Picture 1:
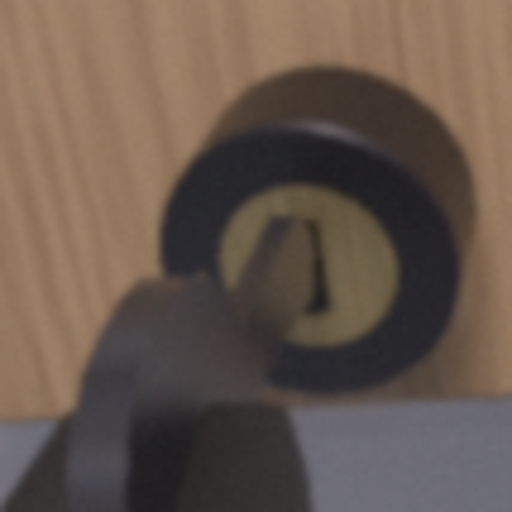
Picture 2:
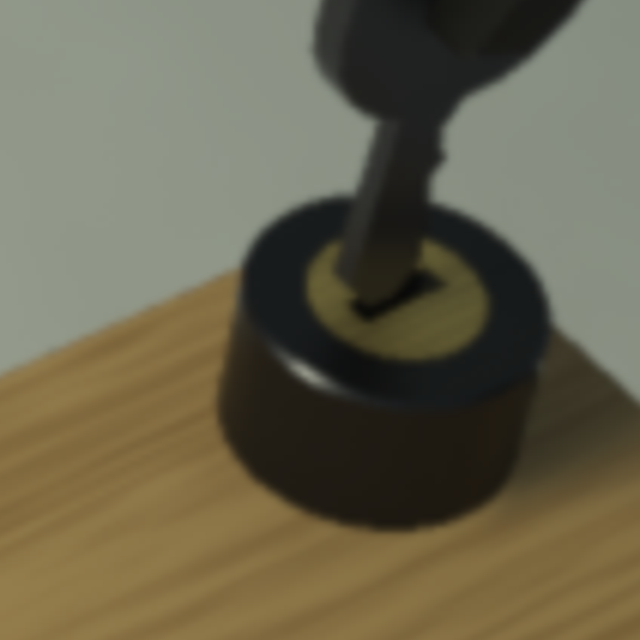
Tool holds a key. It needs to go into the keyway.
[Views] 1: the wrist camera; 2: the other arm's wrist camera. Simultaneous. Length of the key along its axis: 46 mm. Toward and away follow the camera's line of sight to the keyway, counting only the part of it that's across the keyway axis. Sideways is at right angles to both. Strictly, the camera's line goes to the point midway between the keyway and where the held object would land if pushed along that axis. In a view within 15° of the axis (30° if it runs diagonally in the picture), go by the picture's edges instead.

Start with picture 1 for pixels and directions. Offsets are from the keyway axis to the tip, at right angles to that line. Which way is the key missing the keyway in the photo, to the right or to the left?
It's missing it to the left.
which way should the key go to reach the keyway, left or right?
right
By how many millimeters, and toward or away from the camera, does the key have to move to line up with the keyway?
2 mm away from the camera.
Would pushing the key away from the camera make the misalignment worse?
No
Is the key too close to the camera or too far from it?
Too close
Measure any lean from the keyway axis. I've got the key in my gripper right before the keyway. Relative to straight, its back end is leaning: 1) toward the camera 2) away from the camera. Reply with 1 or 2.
2
